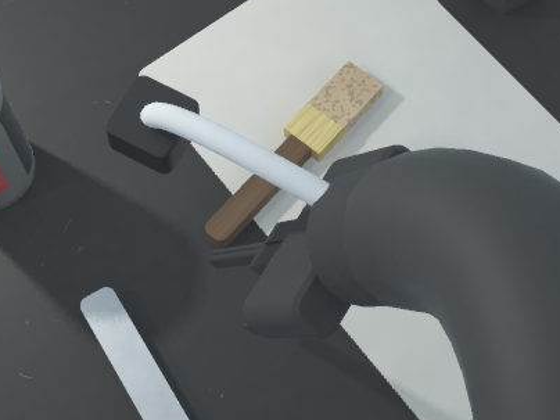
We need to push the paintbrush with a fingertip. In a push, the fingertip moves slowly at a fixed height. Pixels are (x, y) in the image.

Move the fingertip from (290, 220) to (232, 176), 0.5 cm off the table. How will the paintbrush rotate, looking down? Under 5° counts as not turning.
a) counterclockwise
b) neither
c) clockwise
c
